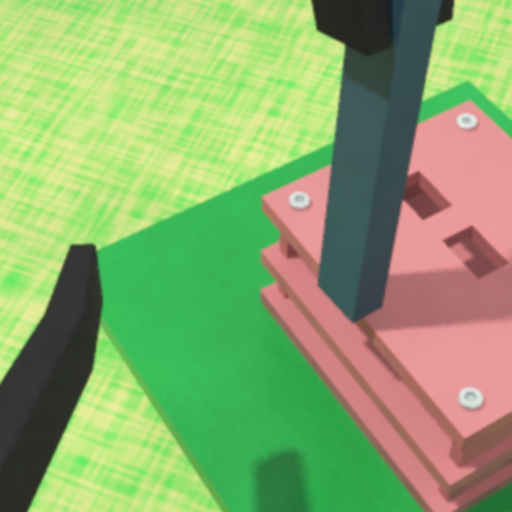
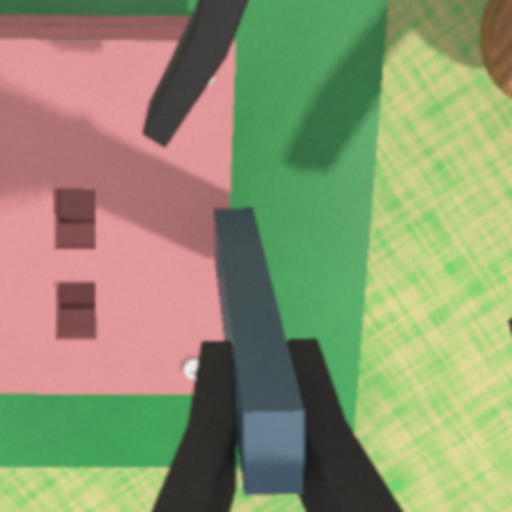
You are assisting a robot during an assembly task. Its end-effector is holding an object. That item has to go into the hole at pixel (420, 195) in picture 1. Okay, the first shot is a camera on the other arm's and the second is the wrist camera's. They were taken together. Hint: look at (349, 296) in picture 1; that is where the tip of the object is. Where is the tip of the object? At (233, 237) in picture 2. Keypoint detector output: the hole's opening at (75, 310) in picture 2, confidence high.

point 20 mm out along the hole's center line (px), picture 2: (72, 349)
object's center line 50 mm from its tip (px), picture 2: (251, 335)
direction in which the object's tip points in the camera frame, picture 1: [0.00, 0.63, 0.78]
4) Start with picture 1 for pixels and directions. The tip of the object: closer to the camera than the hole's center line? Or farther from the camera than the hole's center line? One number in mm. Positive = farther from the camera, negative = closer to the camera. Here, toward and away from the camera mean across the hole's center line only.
-30.6
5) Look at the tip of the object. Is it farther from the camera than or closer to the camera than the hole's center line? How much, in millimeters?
closer, 30.6 mm
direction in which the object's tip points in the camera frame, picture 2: [0.00, -0.39, 0.92]
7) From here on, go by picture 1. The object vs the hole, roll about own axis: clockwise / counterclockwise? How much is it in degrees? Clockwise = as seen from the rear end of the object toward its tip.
counterclockwise, 2.7°
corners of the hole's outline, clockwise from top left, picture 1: (389, 184), (418, 170), (453, 205), (423, 220)
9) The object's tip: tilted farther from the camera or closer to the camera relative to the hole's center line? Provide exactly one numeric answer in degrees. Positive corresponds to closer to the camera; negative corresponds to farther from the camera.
1.4
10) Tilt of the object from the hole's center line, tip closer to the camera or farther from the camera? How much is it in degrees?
closer, 1.4°
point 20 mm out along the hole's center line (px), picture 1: (434, 124)
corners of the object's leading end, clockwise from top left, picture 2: (214, 208), (253, 207), (253, 265), (214, 266)
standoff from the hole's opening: 2.9 mm
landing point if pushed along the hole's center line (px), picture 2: (232, 232)
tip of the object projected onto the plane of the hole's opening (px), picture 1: (348, 305)
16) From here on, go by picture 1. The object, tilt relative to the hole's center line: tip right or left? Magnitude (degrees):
left, 1.0°
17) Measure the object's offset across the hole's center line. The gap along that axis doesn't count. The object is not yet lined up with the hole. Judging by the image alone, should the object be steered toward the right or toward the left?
Toward the right
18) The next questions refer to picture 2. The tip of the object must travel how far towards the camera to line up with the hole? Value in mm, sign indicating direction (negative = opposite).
-12.5
